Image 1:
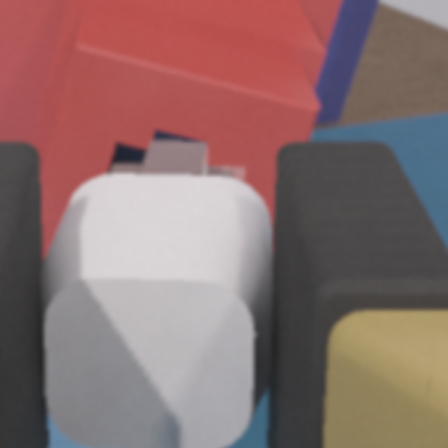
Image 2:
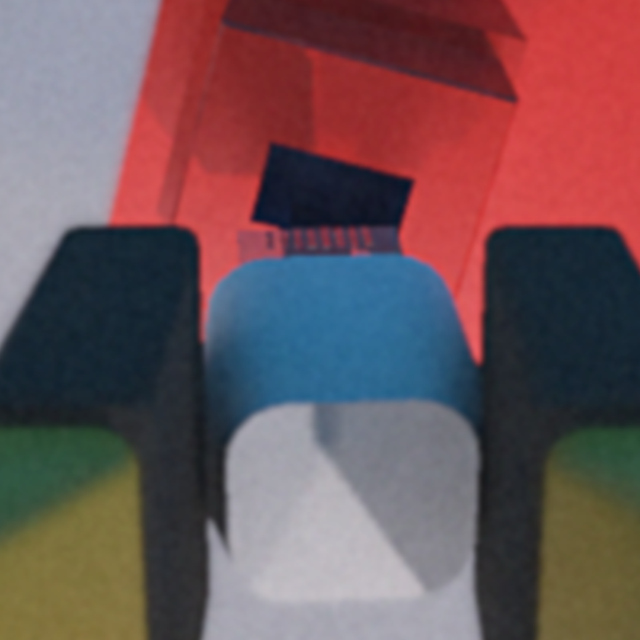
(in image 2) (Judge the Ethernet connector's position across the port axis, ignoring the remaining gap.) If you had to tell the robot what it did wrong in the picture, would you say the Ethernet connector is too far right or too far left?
I'd say it's too far left.
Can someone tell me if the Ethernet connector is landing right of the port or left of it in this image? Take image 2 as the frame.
It's landing left of it.
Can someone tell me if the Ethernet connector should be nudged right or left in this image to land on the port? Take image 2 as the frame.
It should be nudged right.
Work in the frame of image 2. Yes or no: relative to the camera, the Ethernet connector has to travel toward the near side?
Yes
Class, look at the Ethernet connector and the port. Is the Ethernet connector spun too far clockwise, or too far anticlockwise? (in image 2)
anticlockwise
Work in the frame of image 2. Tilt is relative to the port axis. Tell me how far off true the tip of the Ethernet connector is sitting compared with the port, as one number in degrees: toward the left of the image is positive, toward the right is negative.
4°
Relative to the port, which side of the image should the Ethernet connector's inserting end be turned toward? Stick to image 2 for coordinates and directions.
Right
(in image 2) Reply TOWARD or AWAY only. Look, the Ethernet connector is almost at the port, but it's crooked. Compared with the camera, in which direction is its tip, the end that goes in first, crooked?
TOWARD
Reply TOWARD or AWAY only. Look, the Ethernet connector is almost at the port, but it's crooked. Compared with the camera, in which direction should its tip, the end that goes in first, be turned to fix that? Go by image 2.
AWAY
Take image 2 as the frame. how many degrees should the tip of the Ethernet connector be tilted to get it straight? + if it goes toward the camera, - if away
-2°
